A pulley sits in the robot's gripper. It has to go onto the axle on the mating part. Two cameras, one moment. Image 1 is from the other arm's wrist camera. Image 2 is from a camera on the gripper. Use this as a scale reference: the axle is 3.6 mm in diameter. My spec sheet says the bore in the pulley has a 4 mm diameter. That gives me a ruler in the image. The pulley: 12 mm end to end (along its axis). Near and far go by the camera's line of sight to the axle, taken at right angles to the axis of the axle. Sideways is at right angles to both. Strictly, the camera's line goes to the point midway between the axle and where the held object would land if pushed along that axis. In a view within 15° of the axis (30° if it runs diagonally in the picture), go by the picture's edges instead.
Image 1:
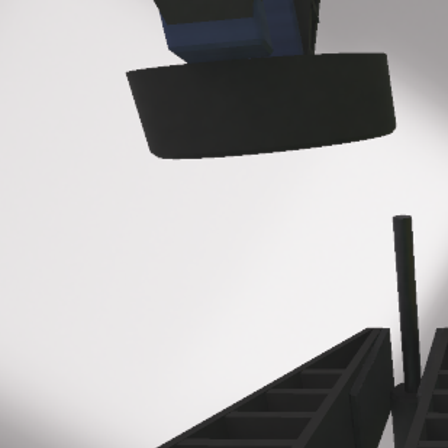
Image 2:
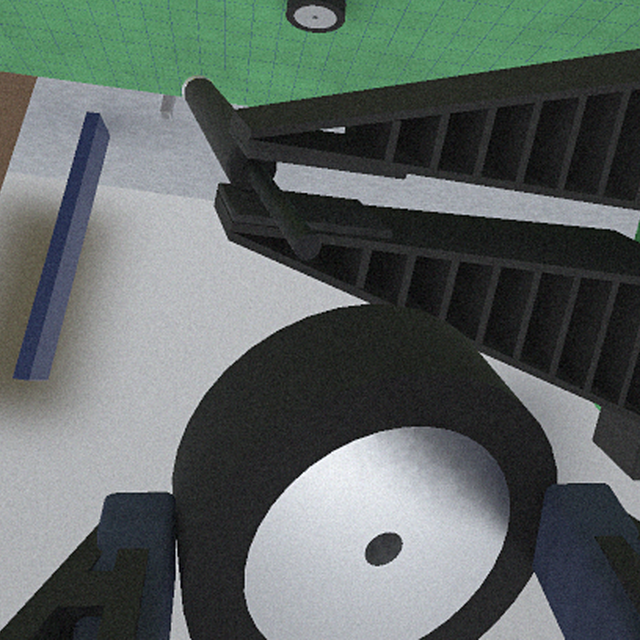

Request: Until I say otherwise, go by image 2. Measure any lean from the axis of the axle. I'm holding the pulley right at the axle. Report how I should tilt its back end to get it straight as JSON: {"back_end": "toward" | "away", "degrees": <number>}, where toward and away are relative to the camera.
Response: {"back_end": "toward", "degrees": 4.1}
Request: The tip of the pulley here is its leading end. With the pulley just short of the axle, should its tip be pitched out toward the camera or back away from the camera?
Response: Back away from the camera
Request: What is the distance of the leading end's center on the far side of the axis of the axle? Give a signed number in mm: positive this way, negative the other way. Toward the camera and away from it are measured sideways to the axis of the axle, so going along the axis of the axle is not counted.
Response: +18
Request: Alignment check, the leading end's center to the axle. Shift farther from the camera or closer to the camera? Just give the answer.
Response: closer
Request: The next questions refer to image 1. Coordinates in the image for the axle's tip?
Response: (402,216)
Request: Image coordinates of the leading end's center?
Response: (280,142)
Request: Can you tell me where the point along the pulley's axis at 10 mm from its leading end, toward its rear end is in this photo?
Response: (266,77)
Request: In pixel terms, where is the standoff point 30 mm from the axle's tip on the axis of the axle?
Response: (389,31)
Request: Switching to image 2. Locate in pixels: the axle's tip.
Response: (307,247)
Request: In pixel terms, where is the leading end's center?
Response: (342,451)
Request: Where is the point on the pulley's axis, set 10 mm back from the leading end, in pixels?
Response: (375,530)
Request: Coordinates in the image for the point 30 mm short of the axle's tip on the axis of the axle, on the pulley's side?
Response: (409,392)
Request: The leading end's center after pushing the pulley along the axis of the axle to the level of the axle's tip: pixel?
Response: (309,381)
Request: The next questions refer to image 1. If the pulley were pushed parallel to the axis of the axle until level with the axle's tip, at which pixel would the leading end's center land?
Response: (291,221)
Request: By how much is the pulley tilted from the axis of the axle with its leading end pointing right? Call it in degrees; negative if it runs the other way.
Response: +4.6
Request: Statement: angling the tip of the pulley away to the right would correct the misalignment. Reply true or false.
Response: false
